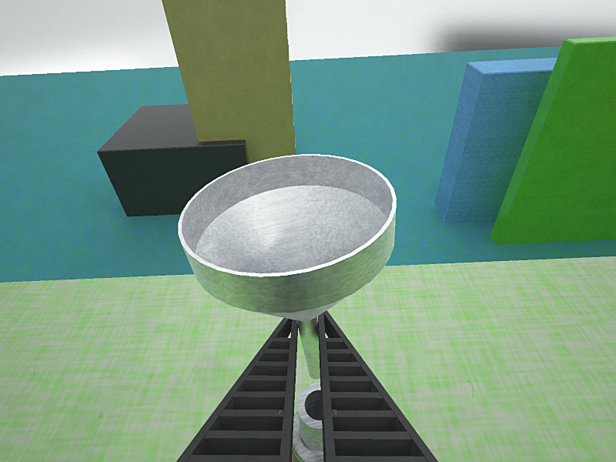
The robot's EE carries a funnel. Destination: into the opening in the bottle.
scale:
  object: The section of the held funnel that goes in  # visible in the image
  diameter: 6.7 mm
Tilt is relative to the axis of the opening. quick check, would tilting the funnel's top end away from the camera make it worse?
yes
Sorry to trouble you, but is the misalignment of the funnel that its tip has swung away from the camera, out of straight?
No
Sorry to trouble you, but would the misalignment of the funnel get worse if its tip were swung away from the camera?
No
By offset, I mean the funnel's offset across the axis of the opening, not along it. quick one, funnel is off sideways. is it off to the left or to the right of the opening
to the left
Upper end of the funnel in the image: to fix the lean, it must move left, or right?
right
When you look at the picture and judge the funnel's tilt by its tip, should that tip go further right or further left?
The tip should go further left.
